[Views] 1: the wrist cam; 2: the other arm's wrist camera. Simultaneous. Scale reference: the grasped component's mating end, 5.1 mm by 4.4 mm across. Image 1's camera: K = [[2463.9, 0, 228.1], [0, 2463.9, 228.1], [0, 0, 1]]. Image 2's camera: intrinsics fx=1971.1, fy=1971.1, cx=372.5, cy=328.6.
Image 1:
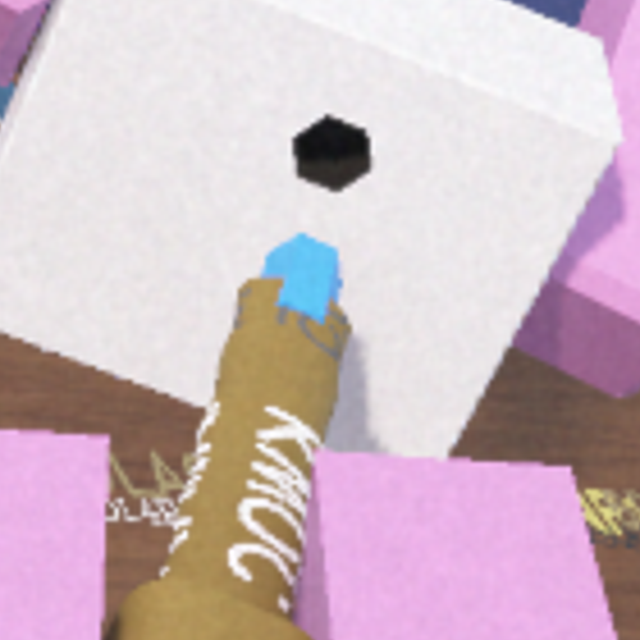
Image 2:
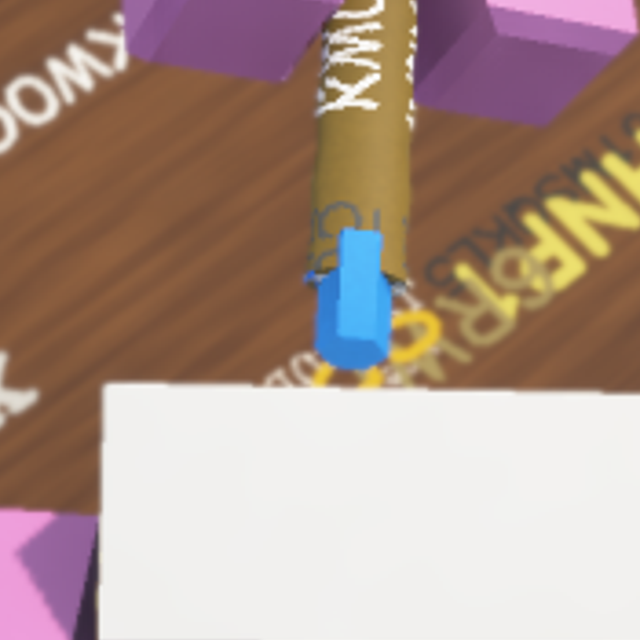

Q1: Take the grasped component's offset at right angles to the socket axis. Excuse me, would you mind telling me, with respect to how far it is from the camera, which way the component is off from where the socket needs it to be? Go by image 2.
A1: Too far from the camera

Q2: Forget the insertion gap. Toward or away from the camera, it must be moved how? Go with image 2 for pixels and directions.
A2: Toward the camera

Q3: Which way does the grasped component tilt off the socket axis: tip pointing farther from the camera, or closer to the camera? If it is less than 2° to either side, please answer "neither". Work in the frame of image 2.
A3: Closer

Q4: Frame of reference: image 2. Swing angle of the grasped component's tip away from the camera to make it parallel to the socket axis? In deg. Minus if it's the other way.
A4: +4

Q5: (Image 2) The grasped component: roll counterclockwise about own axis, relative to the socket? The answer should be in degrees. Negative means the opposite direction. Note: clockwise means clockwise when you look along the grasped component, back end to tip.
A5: 0

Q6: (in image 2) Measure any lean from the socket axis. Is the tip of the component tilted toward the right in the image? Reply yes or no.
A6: no
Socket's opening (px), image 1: [332, 154]
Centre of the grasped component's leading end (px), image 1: [305, 266]
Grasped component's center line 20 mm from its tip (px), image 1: [262, 446]
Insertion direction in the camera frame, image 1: [0.04, -0.47, 0.88]
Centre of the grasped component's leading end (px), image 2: [352, 354]
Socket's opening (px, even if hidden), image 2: [364, 442]
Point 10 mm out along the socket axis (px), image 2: [358, 304]
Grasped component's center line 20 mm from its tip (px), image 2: [364, 115]
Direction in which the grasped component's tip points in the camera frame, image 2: [-0.04, 0.86, -0.51]
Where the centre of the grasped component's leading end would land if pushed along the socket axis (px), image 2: [356, 467]
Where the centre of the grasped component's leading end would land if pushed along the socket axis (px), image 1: [307, 204]

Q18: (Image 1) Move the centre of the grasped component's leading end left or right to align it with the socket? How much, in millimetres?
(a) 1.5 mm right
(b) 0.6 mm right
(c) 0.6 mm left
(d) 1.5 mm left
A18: a
